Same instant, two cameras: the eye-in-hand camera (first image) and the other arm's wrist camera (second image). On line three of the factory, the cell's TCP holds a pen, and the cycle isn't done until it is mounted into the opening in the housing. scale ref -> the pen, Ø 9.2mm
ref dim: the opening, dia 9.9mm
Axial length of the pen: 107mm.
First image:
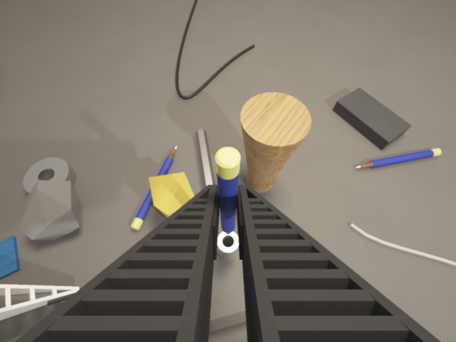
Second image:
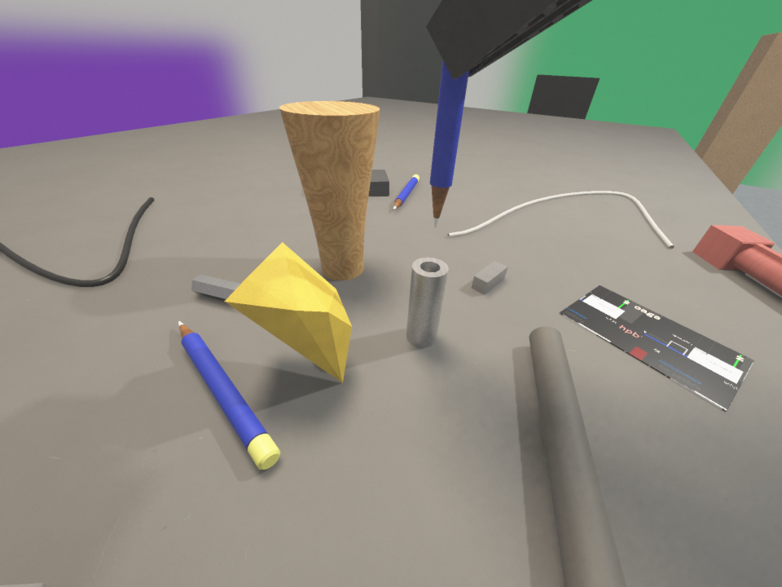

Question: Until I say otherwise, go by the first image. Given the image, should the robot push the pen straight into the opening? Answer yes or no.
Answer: Yes. It's lined up and straight, so guide it straight in.
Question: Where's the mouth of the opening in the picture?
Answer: (228, 241)
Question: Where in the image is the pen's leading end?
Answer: (228, 234)
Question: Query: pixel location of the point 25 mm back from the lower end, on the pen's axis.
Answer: (228, 224)
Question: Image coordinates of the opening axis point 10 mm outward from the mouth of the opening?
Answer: (228, 238)
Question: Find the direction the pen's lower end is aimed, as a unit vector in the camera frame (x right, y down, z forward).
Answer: [0.00, 0.49, 0.87]
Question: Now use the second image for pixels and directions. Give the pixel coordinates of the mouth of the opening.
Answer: (430, 266)
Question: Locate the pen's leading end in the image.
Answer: (435, 227)
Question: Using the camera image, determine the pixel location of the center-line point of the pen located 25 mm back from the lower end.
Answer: (442, 169)
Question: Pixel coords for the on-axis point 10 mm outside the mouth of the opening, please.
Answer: (432, 248)
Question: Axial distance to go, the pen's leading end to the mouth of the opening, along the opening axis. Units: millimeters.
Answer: 21.1 mm
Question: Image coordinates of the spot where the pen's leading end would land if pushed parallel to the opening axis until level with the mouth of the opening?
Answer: (430, 266)
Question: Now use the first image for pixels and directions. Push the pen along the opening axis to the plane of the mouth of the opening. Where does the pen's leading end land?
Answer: (228, 241)
